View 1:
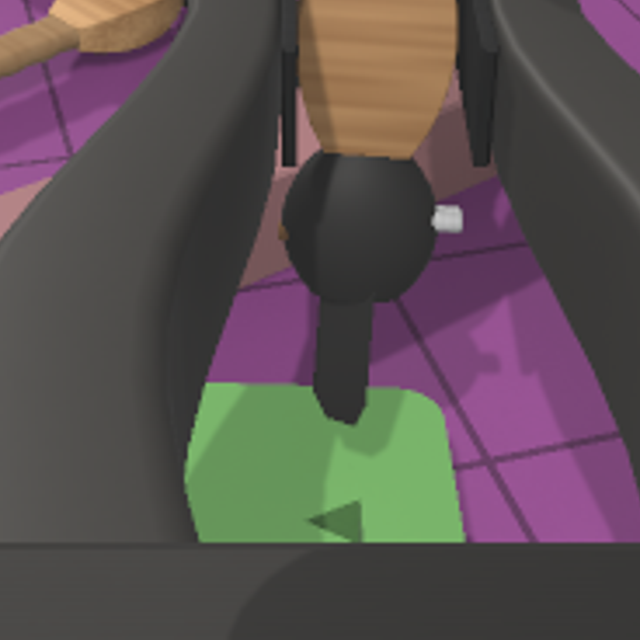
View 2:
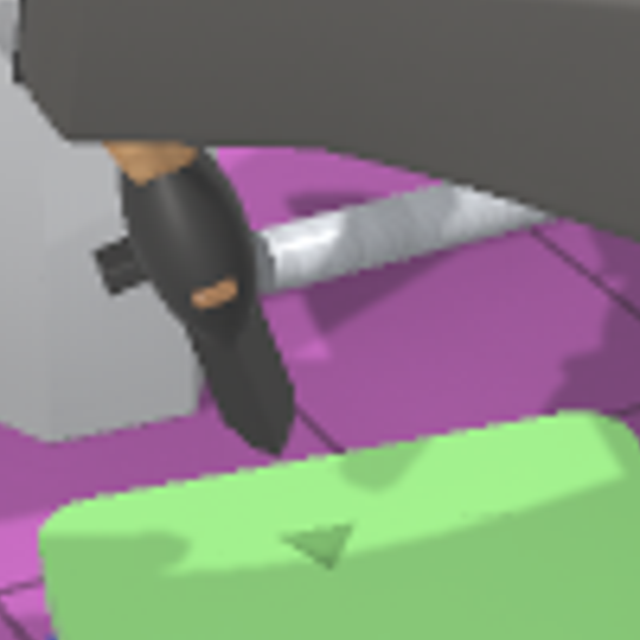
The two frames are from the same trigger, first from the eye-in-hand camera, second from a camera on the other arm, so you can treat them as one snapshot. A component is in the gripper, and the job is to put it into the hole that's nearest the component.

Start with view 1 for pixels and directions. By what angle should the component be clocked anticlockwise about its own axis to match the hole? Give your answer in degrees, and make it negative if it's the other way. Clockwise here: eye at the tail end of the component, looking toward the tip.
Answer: 0
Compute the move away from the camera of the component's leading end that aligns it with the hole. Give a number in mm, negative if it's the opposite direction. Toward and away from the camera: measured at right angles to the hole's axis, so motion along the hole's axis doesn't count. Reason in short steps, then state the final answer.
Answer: View 1: tip at [344, 419], hole at [343, 521]
View 2: tip at [275, 446], hole at [321, 542]
Let g be the gap along the axis, d the offset away from view 1's camera, and s the offset to the right in view 1
s ≈ -0.4 mm
In view 1 it looks 8.6 mm out along the axis: 0.76 g + 0.65 d = 8.6
In view 2 it looks -2.7 mm across the axis (right is positive): -1.0 d - 0.1 s = -2.7
Solving: g = 9.0 mm, d = 2.7 mm
=> -2.7
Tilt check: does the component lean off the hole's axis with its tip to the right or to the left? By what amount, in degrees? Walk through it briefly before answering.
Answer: Tip at [344, 419]
30 mm back along its center line: [369, 97]
If it were straight, that would be at [361, 124]
The difference has a component of 7.1 px to the right
At about 11.11 px/mm, that's 7.1 / 11.11 = 0.6 mm
Its tail end leans asin(0.6 / 30) = 1° that way, so its tip points to the left
=> Left, 1°
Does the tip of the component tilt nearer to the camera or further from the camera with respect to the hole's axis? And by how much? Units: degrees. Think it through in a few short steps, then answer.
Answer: If it were straight, the component would be seen about 53° from end-on
It's seen about 67° from end-on
Its tail end leans 67 - 53 = 14° further from the camera, so its tip points nearer to the camera
=> Nearer, 14°
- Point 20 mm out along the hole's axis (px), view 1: [353, 332]
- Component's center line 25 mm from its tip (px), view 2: [156, 148]
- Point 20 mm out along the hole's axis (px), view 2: [302, 303]
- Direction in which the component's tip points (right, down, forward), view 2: [0.33, 0.75, 0.58]
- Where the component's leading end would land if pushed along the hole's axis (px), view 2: [284, 550]
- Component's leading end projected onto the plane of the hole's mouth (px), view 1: [340, 500]
